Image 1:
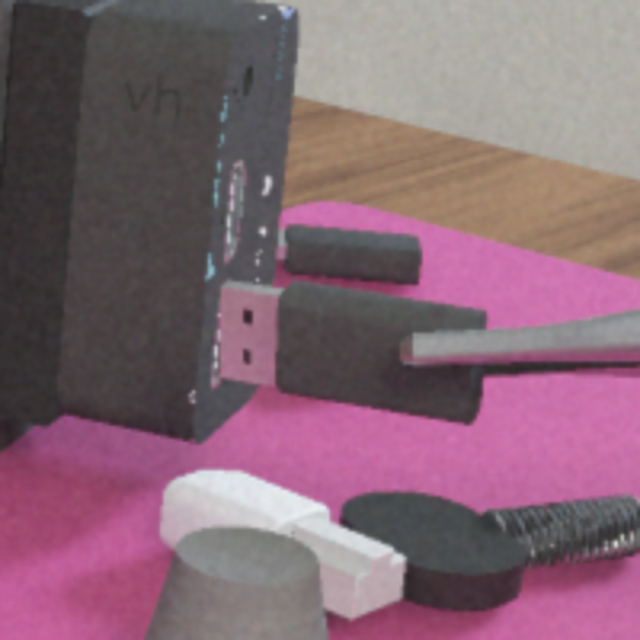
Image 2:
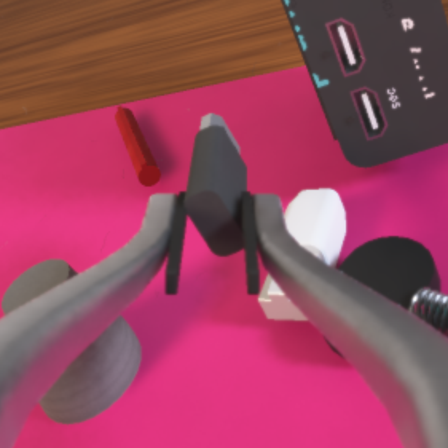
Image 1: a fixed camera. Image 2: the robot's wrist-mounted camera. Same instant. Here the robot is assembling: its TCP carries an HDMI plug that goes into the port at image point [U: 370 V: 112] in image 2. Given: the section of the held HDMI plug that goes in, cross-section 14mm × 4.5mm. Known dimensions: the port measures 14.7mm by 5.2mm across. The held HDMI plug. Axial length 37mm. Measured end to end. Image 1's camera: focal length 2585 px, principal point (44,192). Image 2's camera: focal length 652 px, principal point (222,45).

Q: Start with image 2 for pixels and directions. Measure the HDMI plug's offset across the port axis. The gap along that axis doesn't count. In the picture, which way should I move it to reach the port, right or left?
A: right
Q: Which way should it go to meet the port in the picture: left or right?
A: Right
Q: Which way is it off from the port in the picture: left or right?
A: Left
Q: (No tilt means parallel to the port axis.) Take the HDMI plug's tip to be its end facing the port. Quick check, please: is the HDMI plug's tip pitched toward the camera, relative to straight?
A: No
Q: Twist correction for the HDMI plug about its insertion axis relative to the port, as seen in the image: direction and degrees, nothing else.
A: clockwise 7°
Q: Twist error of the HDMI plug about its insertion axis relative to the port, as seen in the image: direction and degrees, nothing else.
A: counterclockwise 7°
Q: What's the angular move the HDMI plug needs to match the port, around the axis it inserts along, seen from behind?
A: 7 degrees clockwise
